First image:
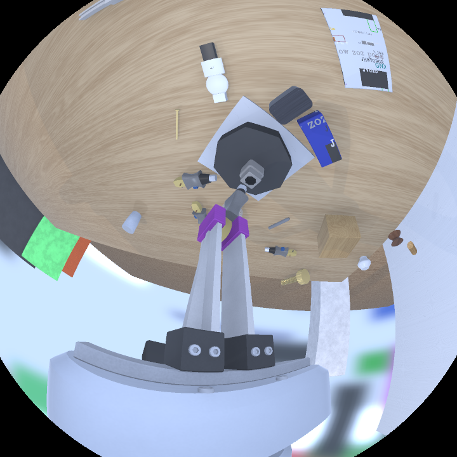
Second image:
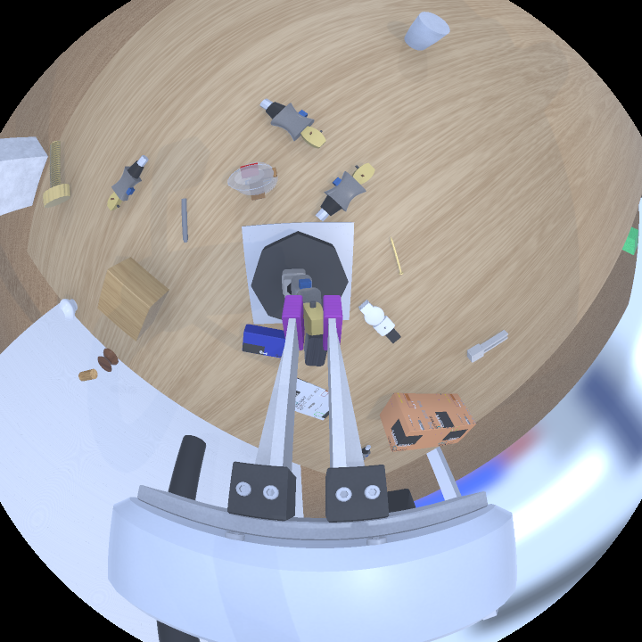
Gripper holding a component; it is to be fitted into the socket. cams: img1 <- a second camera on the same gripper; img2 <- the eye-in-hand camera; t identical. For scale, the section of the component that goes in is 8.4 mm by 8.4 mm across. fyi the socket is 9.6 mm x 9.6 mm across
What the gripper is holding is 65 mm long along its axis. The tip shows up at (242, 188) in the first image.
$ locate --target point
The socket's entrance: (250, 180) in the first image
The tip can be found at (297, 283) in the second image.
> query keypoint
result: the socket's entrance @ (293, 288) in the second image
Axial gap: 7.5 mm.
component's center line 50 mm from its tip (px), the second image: (311, 313)
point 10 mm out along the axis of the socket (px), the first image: (249, 187)

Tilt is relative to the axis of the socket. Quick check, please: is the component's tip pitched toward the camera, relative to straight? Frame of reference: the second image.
No

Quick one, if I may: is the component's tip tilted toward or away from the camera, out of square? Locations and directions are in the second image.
Away
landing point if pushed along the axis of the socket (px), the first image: (243, 183)
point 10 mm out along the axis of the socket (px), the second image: (293, 294)

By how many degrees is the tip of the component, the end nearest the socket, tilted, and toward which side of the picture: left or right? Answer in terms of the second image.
8° to the left
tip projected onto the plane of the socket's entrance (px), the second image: (297, 280)

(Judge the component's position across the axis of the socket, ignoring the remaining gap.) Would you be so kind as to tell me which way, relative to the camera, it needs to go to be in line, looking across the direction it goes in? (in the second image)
Away from the camera

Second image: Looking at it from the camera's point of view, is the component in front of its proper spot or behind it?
front
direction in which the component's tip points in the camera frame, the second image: [-0.23, -0.45, 0.86]

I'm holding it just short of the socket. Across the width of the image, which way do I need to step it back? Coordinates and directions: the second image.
To the left.

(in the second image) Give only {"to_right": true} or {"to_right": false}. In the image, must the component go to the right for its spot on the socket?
{"to_right": false}

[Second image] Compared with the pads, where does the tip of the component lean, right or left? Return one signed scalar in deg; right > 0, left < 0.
-13

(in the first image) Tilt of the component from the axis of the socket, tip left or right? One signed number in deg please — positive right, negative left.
+8

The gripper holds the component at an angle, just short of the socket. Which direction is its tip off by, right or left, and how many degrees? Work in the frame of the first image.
Right, 8 degrees
